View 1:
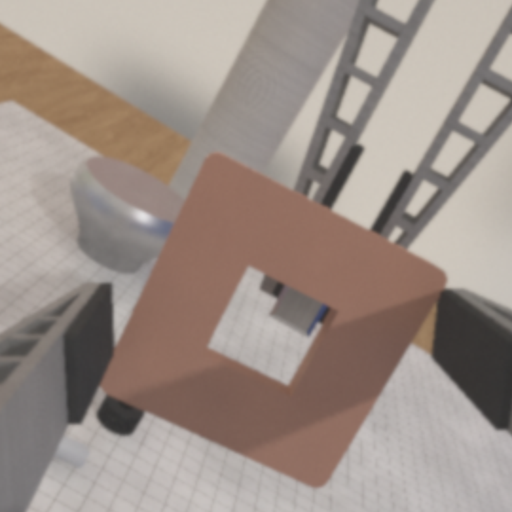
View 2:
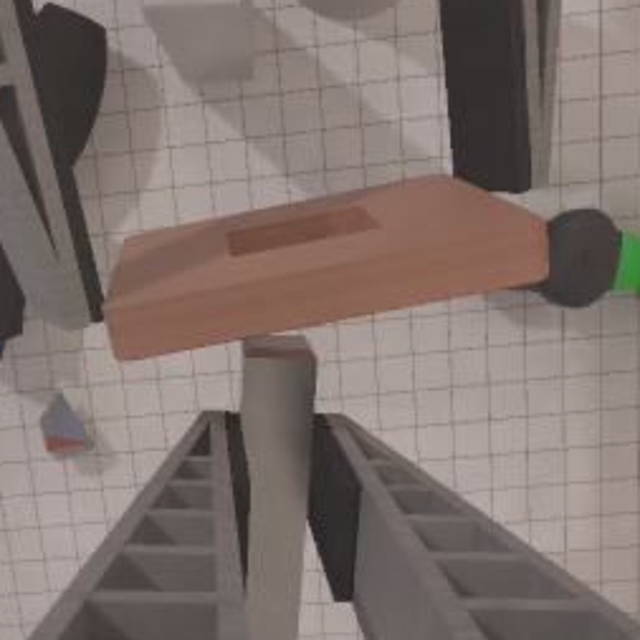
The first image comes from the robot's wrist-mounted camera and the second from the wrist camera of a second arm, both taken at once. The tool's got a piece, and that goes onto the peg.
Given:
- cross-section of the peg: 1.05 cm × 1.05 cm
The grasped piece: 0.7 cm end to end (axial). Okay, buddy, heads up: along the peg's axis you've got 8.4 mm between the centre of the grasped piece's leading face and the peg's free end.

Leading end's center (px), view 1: [268, 324]
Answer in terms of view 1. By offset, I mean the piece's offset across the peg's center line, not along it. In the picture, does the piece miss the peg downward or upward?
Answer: It misses downward in the picture.
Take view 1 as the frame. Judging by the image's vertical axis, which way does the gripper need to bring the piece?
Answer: Up
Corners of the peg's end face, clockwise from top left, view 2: [249, 334], [304, 335], [309, 349], [252, 347]
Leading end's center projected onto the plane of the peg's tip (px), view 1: [273, 317]
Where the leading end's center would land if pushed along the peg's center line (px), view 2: [302, 334]
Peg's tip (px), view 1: [299, 307]
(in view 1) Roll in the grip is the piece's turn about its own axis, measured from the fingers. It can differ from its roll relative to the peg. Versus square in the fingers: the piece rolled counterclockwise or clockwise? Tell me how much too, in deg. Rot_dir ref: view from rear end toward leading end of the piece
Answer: 26° clockwise
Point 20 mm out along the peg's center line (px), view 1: [288, 323]
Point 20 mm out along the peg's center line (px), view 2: [286, 198]
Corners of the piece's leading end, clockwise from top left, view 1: [210, 146], [442, 268], [318, 477], [100, 378]
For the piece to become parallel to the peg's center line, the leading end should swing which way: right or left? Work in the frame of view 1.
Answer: Right
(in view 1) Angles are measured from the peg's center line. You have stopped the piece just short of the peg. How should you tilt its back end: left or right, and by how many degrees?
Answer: Left, 12°
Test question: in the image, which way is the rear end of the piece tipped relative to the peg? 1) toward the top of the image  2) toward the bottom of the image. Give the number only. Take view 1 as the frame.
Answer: 2
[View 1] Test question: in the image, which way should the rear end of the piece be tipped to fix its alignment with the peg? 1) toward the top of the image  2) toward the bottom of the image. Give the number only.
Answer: 1
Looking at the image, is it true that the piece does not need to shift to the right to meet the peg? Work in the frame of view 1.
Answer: No
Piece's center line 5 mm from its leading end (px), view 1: [269, 330]
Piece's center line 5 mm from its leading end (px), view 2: [301, 243]
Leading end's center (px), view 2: [306, 277]
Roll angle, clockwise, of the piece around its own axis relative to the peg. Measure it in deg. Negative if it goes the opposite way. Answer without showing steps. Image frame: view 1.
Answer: -1
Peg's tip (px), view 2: [278, 341]
